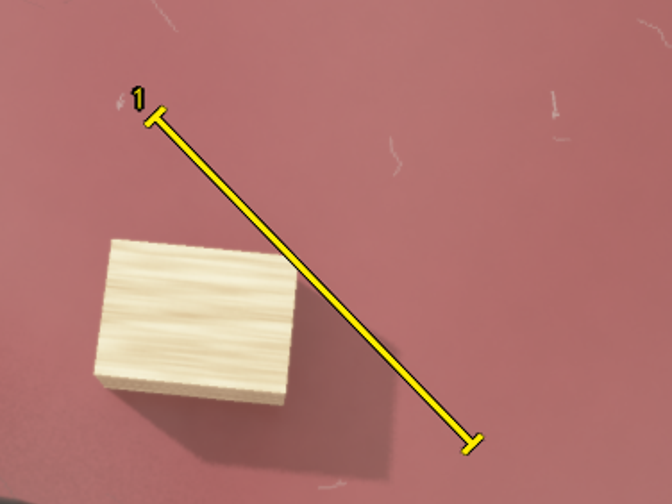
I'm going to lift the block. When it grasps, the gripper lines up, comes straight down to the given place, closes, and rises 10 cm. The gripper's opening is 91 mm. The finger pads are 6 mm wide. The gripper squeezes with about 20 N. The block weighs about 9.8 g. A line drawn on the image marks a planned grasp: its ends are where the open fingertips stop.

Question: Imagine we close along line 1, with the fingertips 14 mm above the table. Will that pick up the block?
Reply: No
